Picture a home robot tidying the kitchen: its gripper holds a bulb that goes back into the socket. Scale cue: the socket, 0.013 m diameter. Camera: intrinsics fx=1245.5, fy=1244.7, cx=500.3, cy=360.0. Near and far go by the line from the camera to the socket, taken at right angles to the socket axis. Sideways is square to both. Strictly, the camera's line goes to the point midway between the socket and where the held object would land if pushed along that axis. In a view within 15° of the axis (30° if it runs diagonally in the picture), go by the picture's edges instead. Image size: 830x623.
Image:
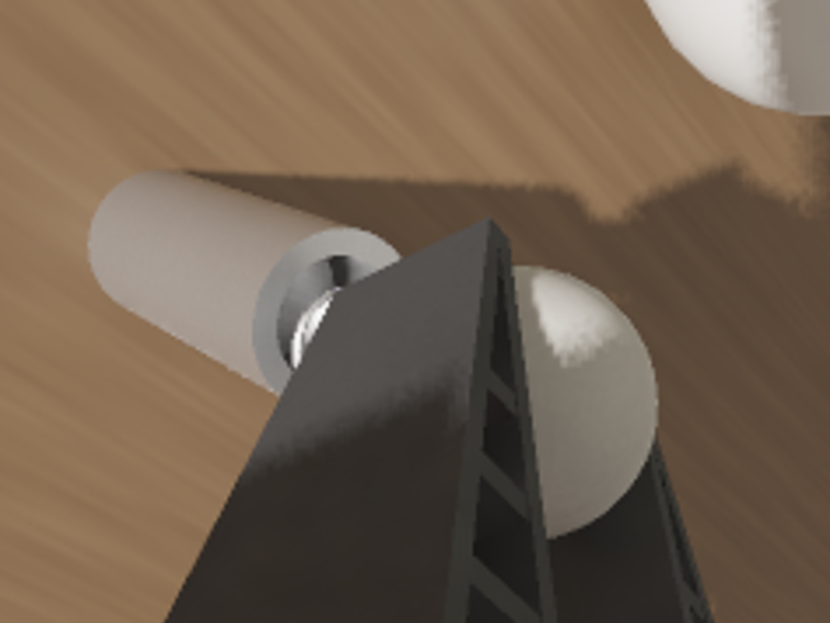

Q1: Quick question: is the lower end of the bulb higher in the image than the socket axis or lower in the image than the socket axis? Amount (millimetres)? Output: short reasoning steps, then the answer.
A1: Leading end at [343, 345], socket at [337, 321]
Gap along the axis ≈ 2.8 mm
Pushed straight in, it lands at [328, 339]
Its miss has a component of 19.9 px toward the bottom of the picture
Scale that way ≈ 10.41 px/mm
Offset = 19.9 / 10.41 = 1.9 mm
=> lower, 1.9 mm
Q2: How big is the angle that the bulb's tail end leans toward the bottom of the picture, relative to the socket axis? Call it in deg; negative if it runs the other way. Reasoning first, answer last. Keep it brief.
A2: Leading end at [343, 345]
30 mm back along its center line: [558, 415]
If it were straight, that would be at [543, 439]
The difference has a component of 28.2 px toward the top of the picture
At about 13.11 px/mm, that's 28.2 / 13.11 = 2.2 mm
Its tail end leans asin(2.2 / 30) = 4° that way, so its leading end points toward the bottom of the picture
=> -4
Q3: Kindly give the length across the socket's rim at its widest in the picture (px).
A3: 135 px
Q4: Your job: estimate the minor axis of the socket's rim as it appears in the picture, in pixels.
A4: 113 px
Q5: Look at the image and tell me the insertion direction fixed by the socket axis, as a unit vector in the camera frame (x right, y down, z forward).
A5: [-0.60, -0.25, 0.76]
